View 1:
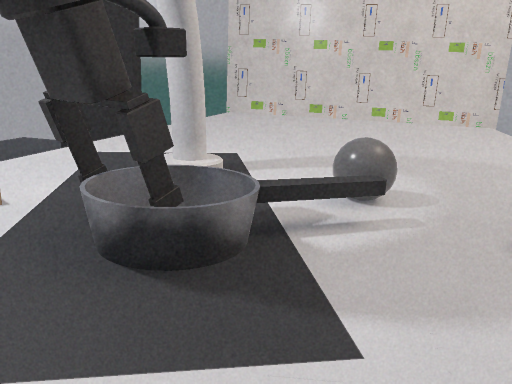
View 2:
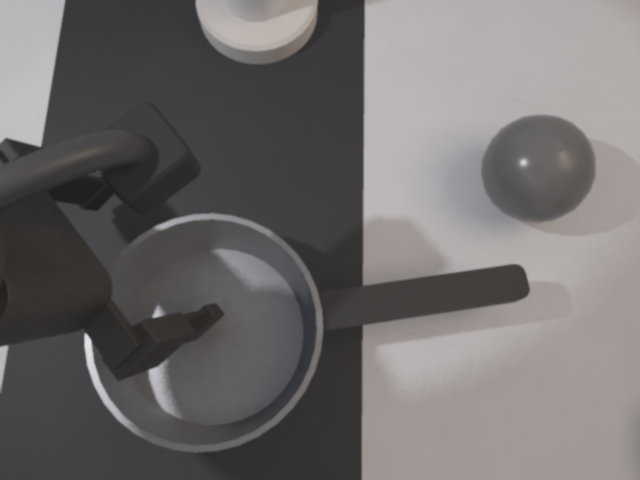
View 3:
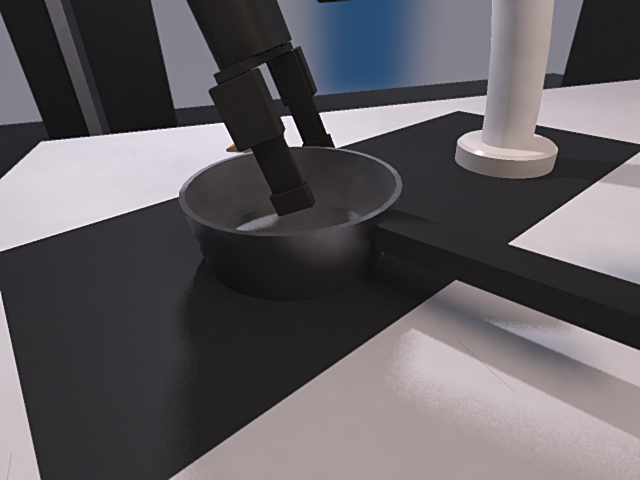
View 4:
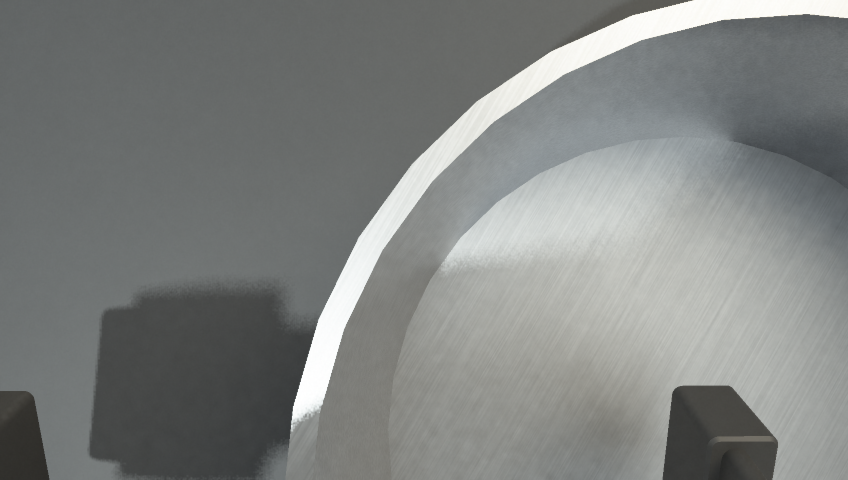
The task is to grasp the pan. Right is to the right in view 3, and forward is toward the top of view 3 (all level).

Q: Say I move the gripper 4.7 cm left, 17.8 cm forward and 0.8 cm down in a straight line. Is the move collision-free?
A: No
